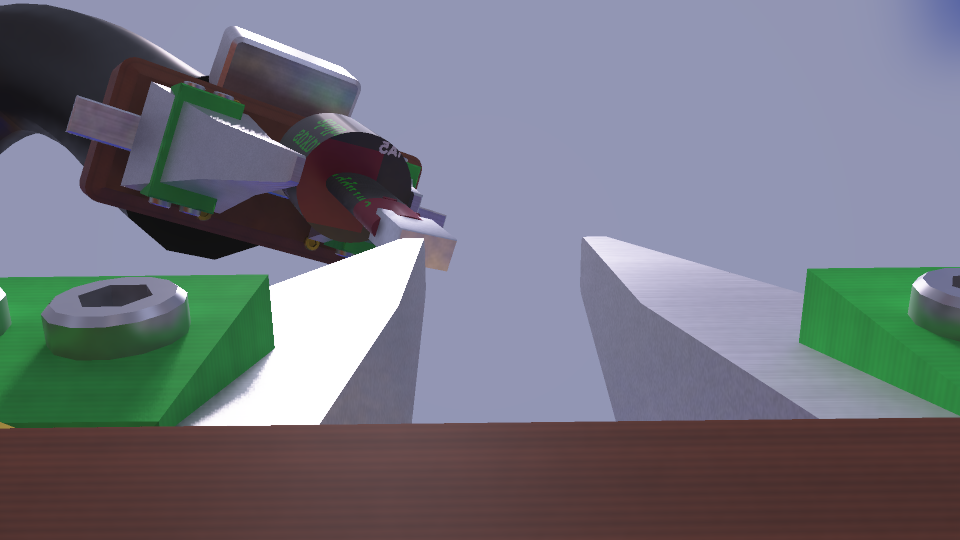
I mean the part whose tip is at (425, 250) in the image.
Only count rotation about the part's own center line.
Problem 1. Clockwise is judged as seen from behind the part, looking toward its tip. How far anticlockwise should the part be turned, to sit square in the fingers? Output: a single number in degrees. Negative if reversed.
5
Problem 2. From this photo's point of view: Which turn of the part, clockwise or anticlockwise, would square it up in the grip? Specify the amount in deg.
5 degrees clockwise
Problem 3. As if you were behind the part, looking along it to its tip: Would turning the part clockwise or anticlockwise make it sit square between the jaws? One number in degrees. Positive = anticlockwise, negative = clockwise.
5
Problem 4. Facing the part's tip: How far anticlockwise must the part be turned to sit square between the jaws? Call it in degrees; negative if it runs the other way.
-5
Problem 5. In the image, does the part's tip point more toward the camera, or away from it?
Toward
